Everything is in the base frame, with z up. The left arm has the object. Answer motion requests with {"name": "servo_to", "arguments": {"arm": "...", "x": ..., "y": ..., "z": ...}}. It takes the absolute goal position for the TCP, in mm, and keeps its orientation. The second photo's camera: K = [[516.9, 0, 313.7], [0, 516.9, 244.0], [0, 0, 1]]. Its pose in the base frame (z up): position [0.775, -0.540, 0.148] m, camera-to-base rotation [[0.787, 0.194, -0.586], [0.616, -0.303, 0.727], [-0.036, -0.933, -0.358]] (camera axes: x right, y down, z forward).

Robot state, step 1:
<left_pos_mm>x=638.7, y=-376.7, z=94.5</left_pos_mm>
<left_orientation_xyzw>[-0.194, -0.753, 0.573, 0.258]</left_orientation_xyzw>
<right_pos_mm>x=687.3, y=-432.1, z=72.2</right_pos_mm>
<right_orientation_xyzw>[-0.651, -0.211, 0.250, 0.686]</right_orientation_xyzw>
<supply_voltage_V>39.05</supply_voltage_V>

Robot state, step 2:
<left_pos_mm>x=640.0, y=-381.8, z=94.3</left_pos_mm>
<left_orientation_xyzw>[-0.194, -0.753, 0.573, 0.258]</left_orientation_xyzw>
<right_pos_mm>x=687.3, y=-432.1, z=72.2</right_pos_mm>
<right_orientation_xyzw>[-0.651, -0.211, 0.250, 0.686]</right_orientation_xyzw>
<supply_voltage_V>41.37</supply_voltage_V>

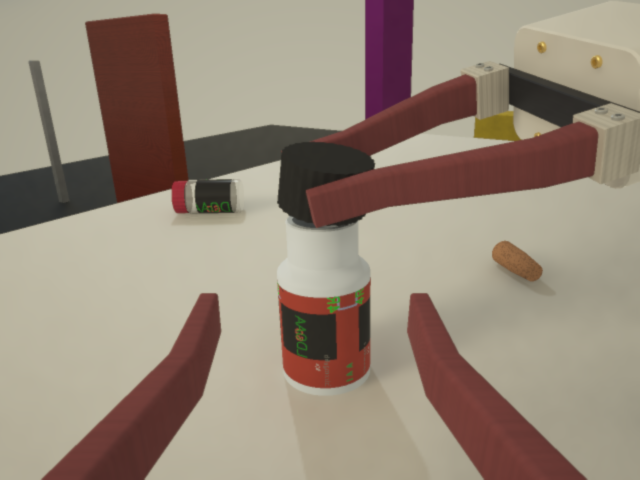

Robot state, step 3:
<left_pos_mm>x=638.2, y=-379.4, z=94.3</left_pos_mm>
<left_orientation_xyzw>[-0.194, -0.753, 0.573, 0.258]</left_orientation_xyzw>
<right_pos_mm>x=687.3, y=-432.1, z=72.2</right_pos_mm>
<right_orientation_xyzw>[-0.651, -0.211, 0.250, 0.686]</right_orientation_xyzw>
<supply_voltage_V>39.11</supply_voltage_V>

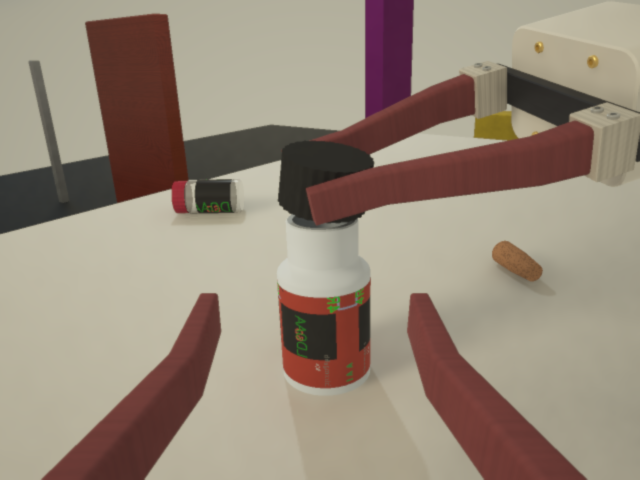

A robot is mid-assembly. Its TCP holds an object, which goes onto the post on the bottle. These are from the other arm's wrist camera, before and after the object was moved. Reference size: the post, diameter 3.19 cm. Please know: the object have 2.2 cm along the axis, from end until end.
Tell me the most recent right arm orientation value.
[-0.651, -0.211, 0.250, 0.686]
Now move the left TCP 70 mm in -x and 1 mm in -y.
{"name": "servo_to", "arguments": {"arm": "left", "x": 568.2, "y": -380.4, "z": 94.3}}
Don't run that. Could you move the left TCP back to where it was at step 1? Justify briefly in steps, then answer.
Now at x=638.2, y=-379.4, z=94.3
Move by x=0.5, y=2.7, z=0.2
x: 638.2 + 0.5 = 638.7
y: -379.4 + 2.7 = -376.7
z: 94.3 + 0.2 = 94.5
Final answer: {"name": "servo_to", "arguments": {"arm": "left", "x": 638.7, "y": -376.7, "z": 94.5}}
